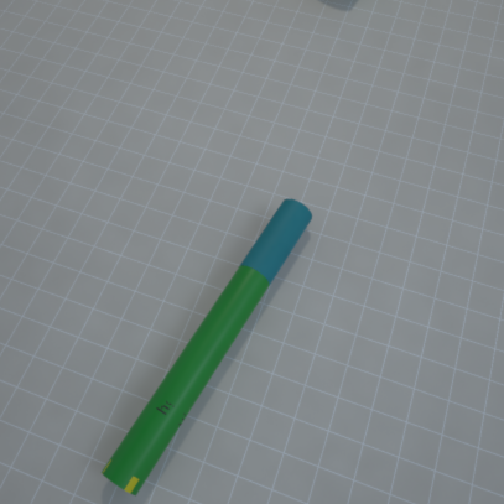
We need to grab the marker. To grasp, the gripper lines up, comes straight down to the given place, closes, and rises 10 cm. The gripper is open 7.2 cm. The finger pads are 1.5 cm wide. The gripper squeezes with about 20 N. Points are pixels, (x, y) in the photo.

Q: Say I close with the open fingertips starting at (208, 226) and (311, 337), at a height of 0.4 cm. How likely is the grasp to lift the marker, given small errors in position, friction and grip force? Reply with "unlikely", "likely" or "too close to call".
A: likely
